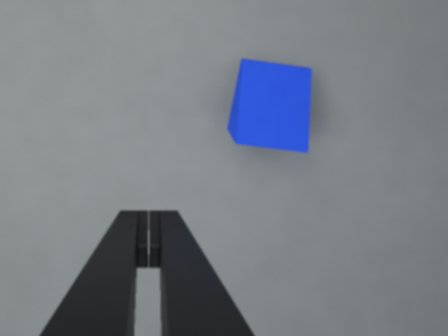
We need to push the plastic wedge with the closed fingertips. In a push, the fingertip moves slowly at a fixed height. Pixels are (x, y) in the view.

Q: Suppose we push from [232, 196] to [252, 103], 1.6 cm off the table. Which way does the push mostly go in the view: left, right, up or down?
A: up

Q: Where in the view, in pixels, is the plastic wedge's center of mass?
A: [269, 112]

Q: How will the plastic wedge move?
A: It slides, and turns clockwise by about 35° (seen from above).
